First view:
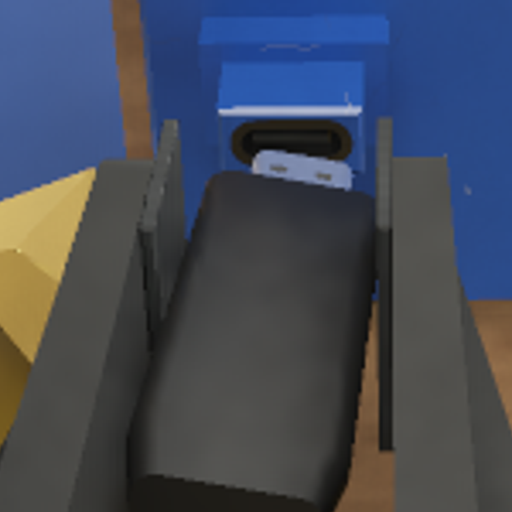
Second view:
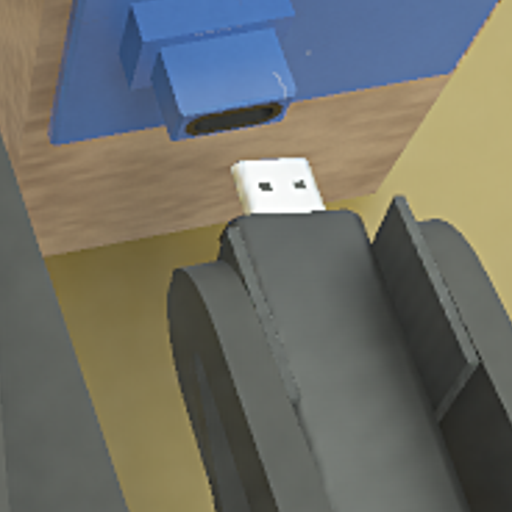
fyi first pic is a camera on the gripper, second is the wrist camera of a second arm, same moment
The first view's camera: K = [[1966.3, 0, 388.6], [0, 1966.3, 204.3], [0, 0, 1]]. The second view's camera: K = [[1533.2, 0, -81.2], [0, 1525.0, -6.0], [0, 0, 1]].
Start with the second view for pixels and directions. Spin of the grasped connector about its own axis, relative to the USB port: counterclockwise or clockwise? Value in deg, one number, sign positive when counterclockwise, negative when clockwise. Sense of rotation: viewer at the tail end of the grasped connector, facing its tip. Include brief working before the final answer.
Across its tip, its midline runs from (231, 166) to (306, 163)
Matched to the USB port, that would run from (229, 169) to (308, 159)
So it's rolled about 9° clockwise
Answer: -9

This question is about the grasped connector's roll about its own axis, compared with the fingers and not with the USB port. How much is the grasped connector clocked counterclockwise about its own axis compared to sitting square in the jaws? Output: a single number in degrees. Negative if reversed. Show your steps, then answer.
Across its tip, its midline runs from (231, 166) to (306, 163)
Square in the fingers, that would run from (229, 169) to (308, 159)
So it's rolled about 10° clockwise
Answer: -10

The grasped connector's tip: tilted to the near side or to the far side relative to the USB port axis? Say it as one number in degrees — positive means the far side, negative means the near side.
8

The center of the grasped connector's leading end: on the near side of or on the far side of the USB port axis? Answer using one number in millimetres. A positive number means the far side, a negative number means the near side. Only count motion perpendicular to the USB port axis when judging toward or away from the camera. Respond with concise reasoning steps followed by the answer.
The second view: tip at (268, 164), USB port at (233, 118)
The first view: tip at (303, 168), USB port at (291, 143)
Let g be the gap along the axis, d the offset away from the second view's camera, and s the offset to the right in the second view
s ≈ 1.8 mm
In the second view it looks 5.5 mm out along the axis: 0.92 g + 0.39 d = 5.5
In the first view it looks 2.0 mm out along the axis: 0.55 g + 0.76 d - 0.35 s = 2.0
Solving: g = 6.5 mm, d = -1.2 mm
Answer: -1.2
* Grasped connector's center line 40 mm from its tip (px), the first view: (241, 441)
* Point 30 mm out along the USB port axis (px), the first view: (275, 365)
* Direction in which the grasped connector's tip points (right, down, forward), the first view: [0.06, -0.46, 0.89]
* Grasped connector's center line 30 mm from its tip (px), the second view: (363, 446)
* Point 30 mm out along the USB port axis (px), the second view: (331, 397)
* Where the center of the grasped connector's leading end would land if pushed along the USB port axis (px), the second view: (249, 109)
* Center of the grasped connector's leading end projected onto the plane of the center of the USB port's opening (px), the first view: (305, 126)
